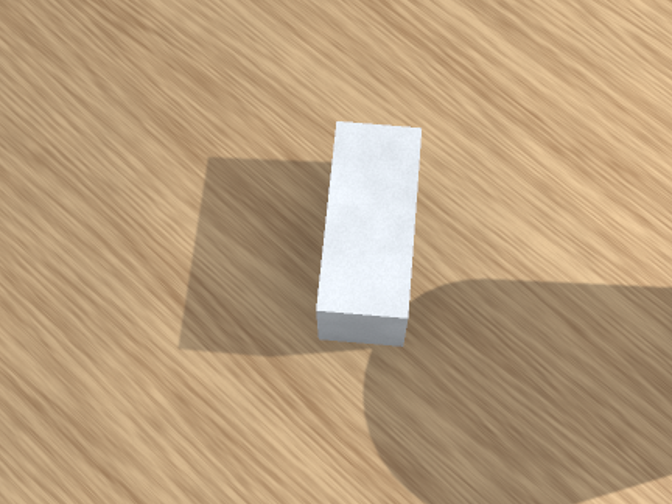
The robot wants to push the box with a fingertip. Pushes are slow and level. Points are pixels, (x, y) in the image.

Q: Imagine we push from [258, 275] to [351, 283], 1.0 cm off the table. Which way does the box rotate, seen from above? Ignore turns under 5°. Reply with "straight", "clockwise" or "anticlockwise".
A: anticlockwise

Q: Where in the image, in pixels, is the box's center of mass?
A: [369, 234]

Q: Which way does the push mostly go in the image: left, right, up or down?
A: right
